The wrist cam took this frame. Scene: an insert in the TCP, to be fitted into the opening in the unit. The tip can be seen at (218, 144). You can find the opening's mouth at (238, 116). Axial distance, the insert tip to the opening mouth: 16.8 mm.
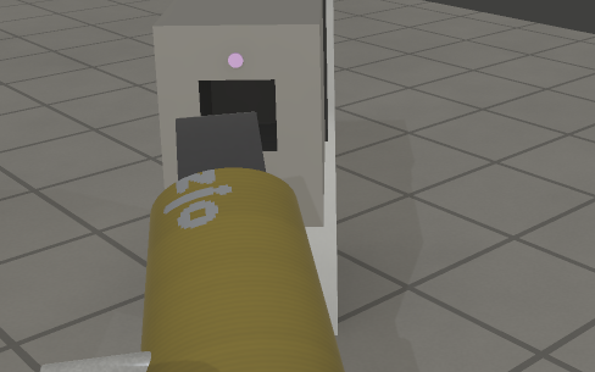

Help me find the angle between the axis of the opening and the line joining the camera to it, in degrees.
19°
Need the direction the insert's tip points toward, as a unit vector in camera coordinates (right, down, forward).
[-0.20, -0.57, 0.80]
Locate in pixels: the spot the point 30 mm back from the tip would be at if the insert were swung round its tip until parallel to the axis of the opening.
(179, 261)
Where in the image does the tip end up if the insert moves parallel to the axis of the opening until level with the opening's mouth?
(232, 102)
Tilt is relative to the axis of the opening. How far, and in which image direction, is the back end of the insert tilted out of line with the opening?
14° to the right
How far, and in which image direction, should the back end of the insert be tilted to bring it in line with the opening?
14° to the left
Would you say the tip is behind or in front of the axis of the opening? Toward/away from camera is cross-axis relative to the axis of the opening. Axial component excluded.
in front
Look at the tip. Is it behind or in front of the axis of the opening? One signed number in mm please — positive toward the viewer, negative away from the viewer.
+1.6
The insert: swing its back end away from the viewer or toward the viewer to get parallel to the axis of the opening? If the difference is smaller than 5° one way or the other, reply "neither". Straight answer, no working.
toward
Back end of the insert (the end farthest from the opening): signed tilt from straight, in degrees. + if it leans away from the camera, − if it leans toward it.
14°
